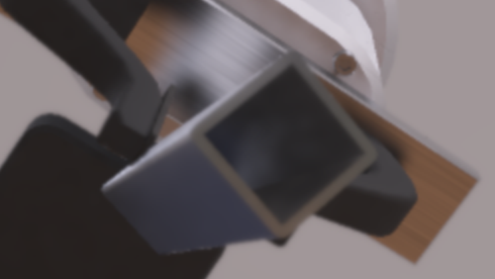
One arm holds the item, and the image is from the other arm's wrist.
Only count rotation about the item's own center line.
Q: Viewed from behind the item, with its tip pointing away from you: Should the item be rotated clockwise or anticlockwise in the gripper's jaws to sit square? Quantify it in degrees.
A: 19° clockwise
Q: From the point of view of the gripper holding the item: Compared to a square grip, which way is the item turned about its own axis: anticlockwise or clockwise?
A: Anticlockwise
